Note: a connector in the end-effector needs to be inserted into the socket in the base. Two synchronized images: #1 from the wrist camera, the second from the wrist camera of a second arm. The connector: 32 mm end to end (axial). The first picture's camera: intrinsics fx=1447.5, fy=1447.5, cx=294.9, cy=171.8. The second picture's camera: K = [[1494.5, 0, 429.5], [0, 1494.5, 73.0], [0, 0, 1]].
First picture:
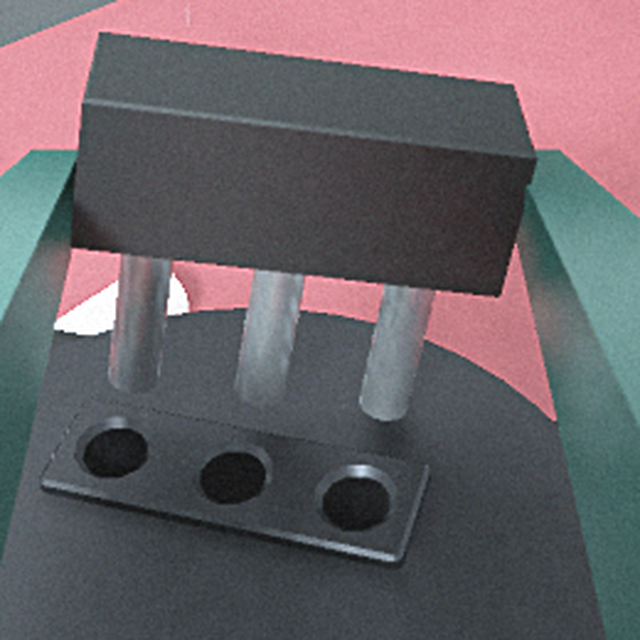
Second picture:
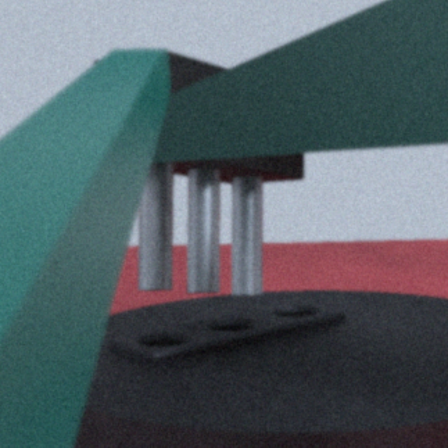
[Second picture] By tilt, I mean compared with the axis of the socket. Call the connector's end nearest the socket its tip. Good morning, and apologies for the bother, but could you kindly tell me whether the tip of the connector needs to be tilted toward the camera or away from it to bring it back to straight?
Away

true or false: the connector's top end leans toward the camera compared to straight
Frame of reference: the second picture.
false

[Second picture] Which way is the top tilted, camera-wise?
Away from the camera.

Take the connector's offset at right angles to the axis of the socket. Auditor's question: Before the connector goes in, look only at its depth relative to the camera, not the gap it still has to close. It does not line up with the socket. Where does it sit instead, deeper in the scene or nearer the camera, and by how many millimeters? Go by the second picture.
Deeper in the scene, 6.0 mm

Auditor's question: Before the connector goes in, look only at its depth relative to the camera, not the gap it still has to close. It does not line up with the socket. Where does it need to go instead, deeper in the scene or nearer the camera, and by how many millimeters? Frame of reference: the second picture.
Nearer the camera, 6.0 mm

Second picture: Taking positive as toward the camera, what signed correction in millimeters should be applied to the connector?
+6.0 mm

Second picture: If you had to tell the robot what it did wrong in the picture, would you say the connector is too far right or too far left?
I'd say it's too far left.
